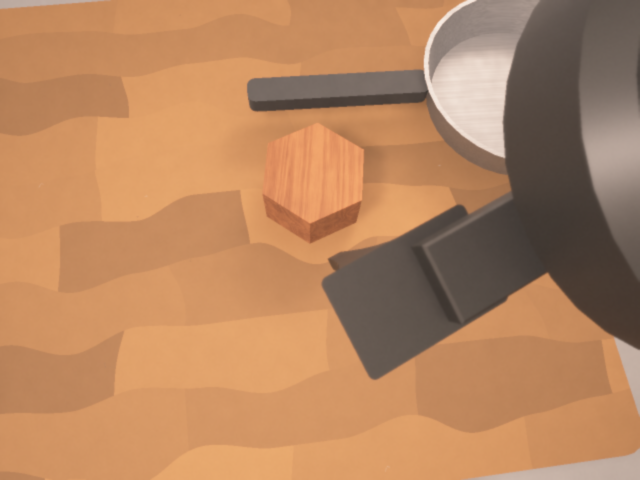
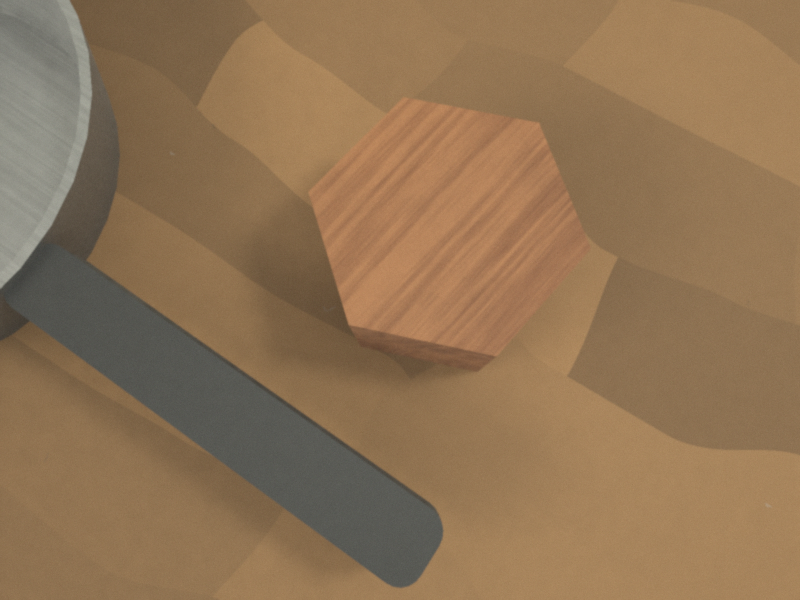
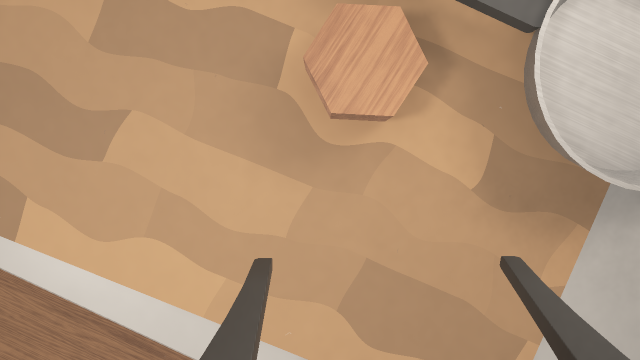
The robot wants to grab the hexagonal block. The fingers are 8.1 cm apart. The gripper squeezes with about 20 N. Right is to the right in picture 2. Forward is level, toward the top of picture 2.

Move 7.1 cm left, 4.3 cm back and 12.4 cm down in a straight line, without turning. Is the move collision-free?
Yes
